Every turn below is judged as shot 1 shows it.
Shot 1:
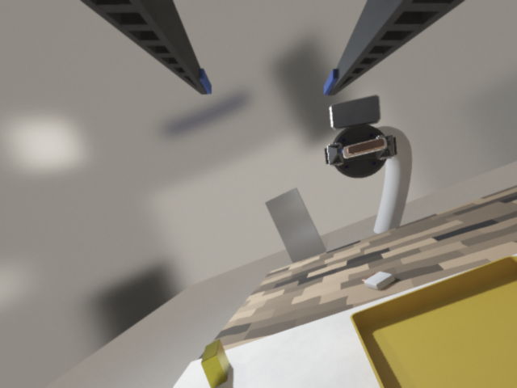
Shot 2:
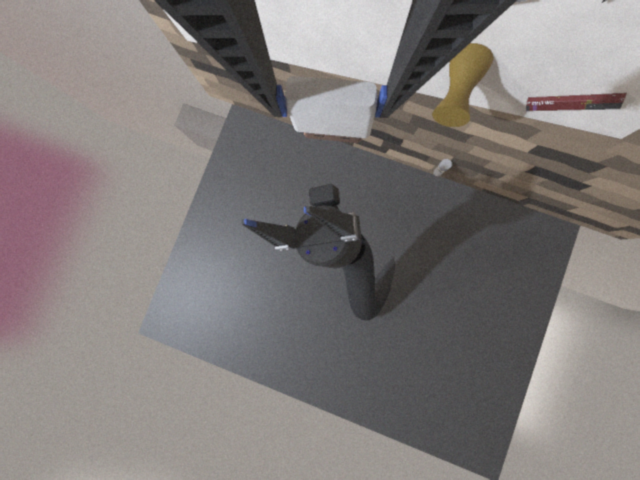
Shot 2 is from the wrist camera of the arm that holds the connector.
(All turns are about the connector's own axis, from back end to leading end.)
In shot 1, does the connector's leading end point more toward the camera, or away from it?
toward
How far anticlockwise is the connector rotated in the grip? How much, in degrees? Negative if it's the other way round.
6
